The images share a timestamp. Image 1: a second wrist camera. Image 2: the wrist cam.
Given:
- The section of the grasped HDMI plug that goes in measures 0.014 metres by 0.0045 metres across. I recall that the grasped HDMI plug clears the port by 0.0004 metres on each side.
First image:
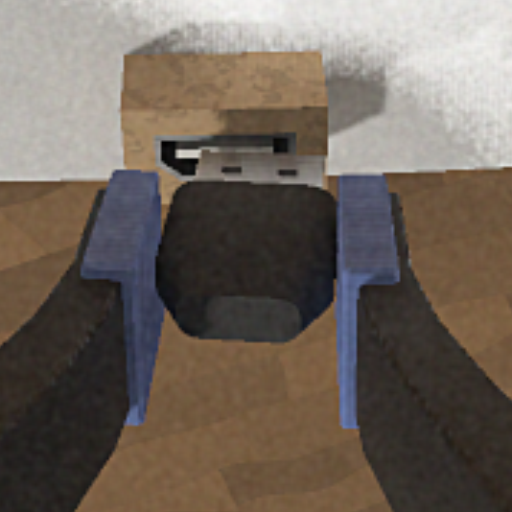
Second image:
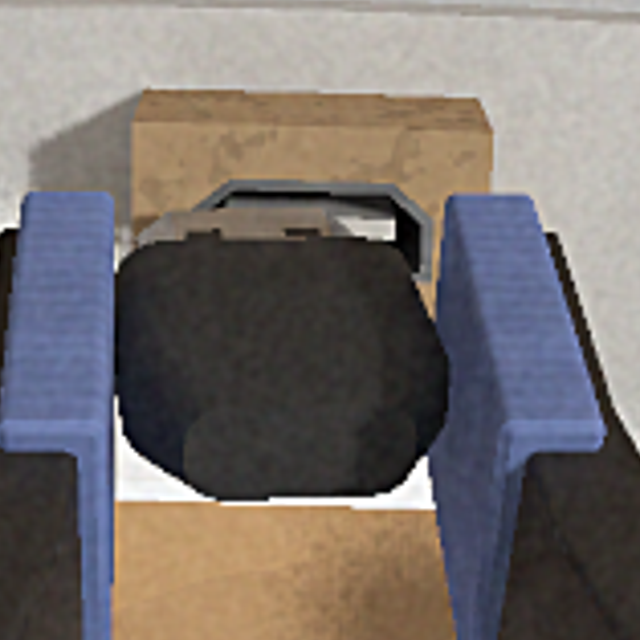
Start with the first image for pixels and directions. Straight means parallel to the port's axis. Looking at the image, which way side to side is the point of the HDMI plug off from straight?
Right
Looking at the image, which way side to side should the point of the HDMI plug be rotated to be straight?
Left
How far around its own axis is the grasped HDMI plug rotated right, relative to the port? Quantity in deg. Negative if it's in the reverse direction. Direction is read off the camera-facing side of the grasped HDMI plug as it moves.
0
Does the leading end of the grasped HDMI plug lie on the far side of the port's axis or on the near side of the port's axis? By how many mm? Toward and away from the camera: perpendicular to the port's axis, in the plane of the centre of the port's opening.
0.0 mm
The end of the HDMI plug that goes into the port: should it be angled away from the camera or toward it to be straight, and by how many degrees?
Toward the camera, 8°
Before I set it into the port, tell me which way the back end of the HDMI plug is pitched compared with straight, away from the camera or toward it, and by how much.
Toward the camera by 8°
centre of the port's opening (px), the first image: [225, 157]
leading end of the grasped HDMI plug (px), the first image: [263, 168]
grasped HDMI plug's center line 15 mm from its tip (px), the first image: [250, 243]
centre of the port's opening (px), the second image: [310, 230]
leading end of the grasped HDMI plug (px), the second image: [245, 239]
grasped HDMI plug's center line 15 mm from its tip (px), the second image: [272, 342]
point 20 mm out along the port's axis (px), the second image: [313, 327]
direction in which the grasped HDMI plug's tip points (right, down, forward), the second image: [-0.06, -0.48, 0.87]
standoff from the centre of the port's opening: 2.3 mm
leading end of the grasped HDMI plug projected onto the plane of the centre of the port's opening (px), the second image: [245, 229]
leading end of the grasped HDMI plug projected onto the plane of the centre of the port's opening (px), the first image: [262, 155]
